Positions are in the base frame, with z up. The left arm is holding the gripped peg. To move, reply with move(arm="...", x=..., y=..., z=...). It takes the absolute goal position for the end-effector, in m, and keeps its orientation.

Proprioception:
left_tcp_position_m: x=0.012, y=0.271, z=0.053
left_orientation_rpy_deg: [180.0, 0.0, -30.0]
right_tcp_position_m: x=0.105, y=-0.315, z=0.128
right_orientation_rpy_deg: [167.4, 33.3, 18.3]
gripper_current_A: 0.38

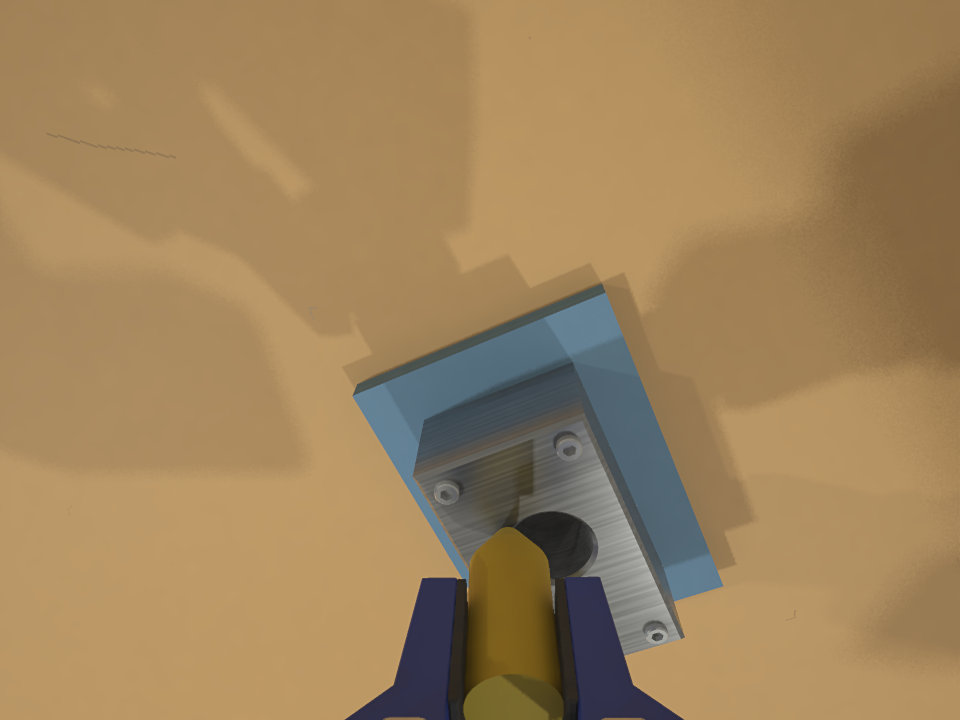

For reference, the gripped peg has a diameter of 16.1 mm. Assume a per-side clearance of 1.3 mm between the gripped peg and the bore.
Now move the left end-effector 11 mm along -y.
move(arm="left", x=0.012, y=0.260, z=0.053)
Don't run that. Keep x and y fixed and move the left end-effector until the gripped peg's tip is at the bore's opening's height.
move(arm="left", x=0.012, y=0.271, z=0.052)
